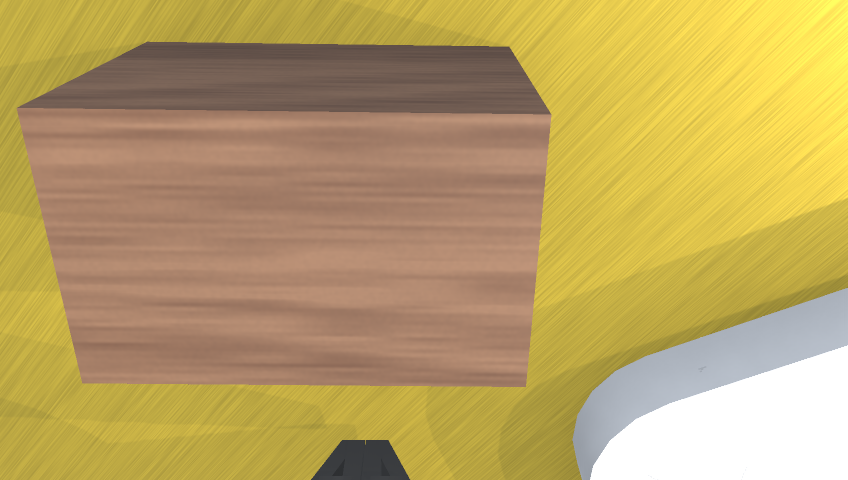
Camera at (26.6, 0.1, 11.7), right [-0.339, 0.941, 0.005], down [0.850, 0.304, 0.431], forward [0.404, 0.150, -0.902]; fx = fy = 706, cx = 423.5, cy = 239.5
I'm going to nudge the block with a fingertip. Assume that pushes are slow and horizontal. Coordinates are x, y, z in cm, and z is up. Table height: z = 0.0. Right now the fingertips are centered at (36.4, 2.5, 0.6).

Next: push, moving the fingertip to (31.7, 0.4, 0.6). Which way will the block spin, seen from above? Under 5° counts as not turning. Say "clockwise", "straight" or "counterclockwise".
straight
